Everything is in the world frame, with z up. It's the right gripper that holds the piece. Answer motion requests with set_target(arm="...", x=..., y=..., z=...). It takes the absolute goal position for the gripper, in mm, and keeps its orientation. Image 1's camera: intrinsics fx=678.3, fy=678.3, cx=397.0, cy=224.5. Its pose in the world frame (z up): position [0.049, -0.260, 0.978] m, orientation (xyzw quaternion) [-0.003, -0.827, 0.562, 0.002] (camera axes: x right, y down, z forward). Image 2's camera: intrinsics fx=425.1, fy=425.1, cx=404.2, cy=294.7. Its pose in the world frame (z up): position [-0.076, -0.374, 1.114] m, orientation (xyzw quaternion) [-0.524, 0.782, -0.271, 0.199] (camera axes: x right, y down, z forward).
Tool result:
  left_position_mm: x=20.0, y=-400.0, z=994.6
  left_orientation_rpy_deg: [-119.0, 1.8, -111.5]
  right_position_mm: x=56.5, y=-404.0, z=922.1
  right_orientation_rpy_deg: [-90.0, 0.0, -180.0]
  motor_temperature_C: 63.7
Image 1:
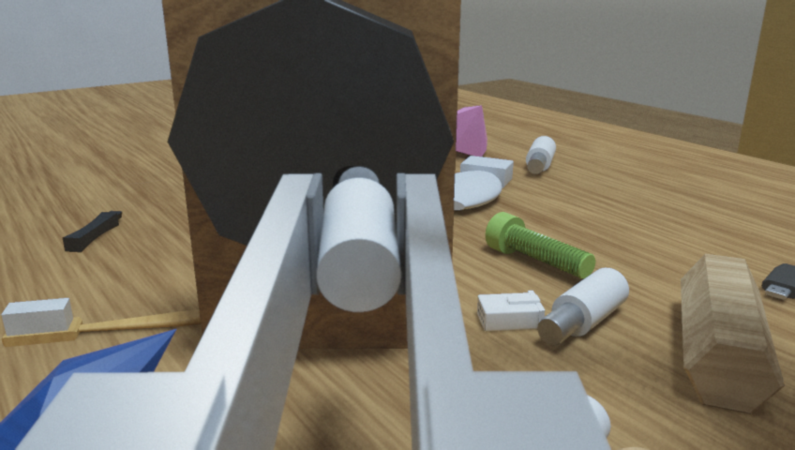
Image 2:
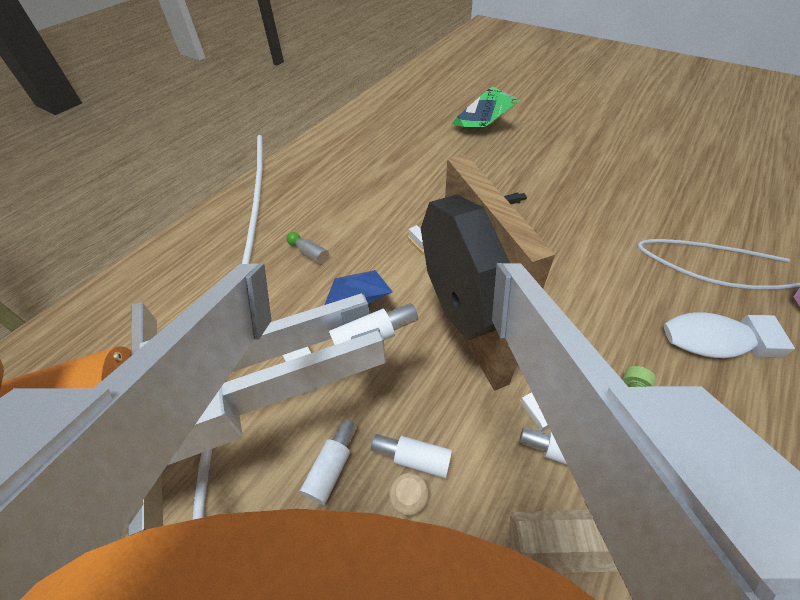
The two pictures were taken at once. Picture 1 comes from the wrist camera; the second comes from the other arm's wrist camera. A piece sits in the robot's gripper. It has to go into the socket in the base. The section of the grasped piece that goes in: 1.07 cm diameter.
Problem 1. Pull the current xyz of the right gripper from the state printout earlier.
x=56.5, y=-404.0, z=922.1
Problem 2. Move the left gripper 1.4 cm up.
set_target(arm="left", x=20.0, y=-400.0, z=1008.6)
